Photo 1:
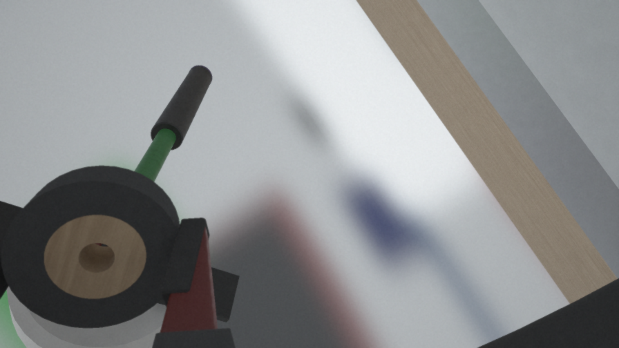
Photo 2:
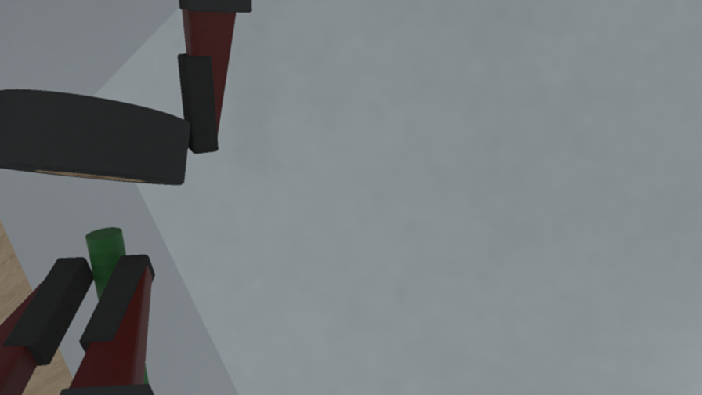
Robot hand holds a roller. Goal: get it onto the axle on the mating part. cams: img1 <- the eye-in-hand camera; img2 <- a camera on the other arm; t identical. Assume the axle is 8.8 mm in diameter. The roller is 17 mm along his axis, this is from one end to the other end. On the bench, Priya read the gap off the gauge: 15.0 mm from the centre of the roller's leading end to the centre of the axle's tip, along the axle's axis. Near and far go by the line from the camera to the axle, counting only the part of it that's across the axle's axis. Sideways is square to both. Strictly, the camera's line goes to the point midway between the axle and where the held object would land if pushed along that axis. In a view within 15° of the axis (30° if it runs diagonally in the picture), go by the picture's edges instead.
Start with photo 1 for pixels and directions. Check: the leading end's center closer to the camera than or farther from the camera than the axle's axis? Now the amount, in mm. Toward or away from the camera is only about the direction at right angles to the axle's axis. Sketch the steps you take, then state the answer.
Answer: Photo 1: leading end at [105, 233], axle at [124, 212]
Photo 2: leading end at [92, 176], axle at [103, 233]
Let g be the gap along the axis, d the offset away from photo 1's camera, and s the offset to the right in photo 1
s ≈ -1.8 mm
In photo 1 it looks 8.2 mm out along the axis: 0.66 g + 0.75 d + 0.01 s = 8.2
In photo 2 it looks 15.2 mm out along the axis: 0.95 g - 0.26 d - 0.18 s = 15.2
Solving: g = 15.0 mm, d = -2.3 mm
=> 2.3 mm closer
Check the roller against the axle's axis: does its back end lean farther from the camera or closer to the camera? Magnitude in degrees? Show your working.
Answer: If it were straight, the roller would be seen about 45° from end-on
It's seen about 25° from end-on
Its back end leans 45 - 25 = 20° closer to the camera, so its leading end points farther from the camera
=> 20 degrees closer
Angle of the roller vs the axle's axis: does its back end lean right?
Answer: Yes
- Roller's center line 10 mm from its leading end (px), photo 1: [100, 247]
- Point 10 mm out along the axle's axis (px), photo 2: [97, 197]
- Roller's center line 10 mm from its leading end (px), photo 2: [97, 139]
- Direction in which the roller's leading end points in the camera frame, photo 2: [-0.08, 1.00, -0.05]
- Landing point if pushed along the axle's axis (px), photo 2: [103, 230]
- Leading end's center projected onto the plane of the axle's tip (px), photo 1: [122, 205]
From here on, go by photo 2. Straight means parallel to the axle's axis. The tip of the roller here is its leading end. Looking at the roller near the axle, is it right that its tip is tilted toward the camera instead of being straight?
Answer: Yes
